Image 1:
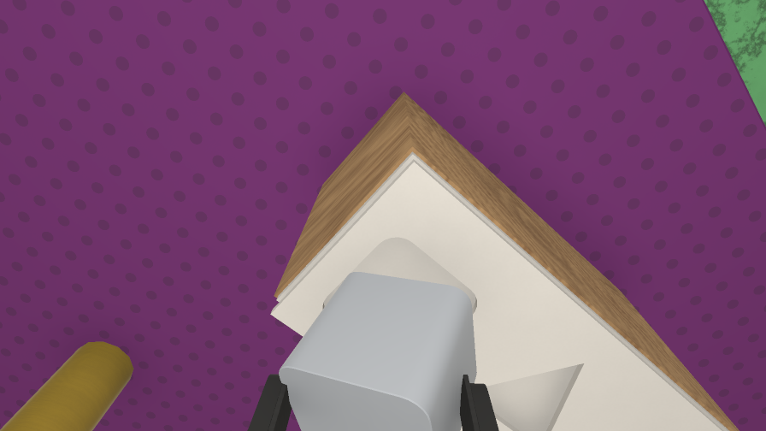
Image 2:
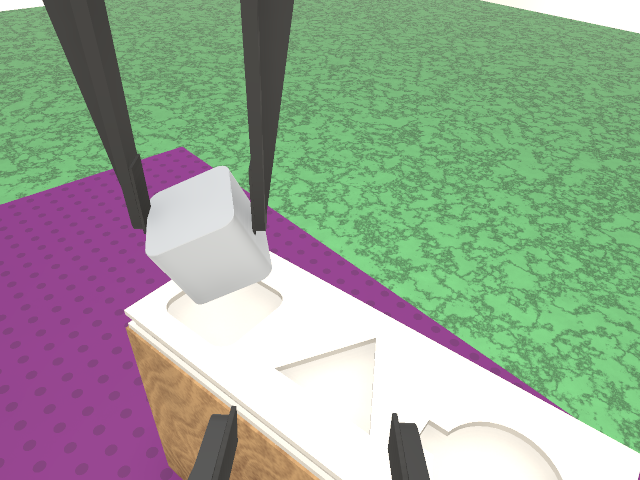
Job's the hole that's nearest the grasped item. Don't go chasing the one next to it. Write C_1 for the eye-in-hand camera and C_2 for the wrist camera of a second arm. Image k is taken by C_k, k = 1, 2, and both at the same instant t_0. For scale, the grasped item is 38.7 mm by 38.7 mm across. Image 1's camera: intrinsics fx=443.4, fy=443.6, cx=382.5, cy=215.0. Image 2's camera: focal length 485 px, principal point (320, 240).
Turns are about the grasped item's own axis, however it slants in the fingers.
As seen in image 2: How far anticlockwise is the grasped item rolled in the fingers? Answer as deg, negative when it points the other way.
12
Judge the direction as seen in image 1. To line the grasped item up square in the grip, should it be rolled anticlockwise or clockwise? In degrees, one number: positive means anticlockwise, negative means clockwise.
-12
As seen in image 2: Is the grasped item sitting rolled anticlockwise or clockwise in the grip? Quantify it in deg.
Anticlockwise, 12°
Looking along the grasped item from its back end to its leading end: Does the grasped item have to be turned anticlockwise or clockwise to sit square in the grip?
Clockwise
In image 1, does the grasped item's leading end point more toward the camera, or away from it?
Away
